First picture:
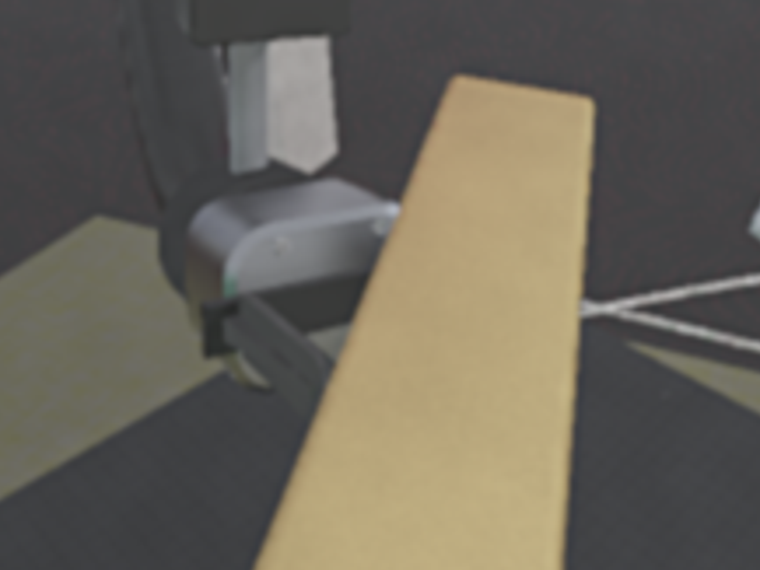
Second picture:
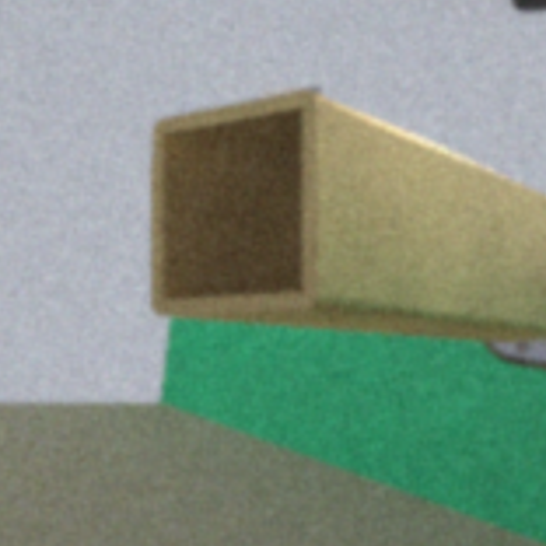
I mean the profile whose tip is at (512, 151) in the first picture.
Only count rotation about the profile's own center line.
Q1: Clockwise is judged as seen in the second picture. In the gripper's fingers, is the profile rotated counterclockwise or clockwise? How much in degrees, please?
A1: Counterclockwise, 9.6°
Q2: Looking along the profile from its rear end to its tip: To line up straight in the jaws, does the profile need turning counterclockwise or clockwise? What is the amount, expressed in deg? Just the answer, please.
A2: Counterclockwise, 9.6°
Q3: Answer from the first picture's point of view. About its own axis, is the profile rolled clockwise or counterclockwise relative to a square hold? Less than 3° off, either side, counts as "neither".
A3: Clockwise
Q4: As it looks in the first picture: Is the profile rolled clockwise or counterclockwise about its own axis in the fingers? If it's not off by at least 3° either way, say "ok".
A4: Clockwise
